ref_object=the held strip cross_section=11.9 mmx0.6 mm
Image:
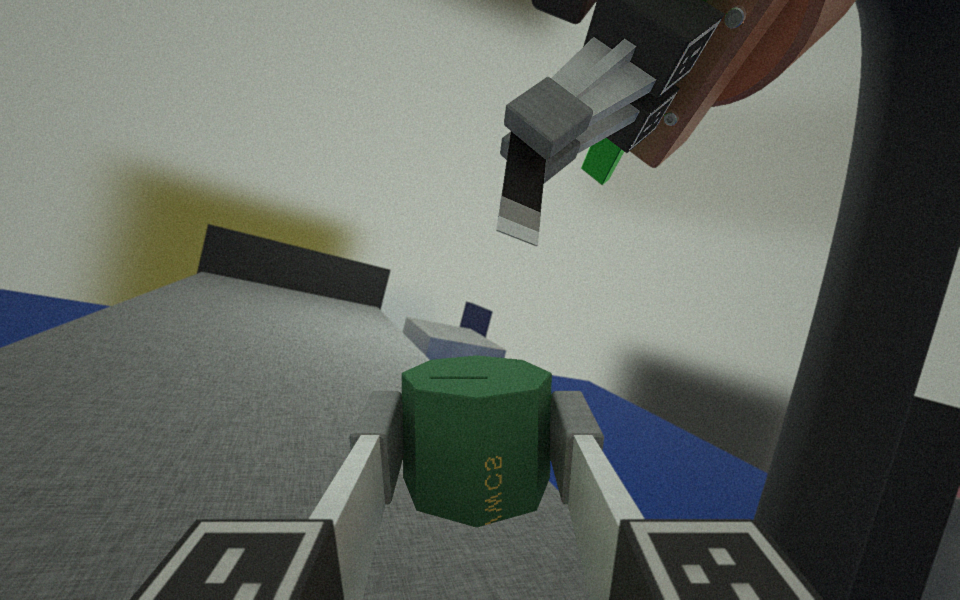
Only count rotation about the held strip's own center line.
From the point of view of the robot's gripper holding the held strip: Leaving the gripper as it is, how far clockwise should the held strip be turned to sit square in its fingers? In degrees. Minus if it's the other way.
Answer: +23.5
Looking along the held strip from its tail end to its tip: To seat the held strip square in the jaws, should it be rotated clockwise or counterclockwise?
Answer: Clockwise
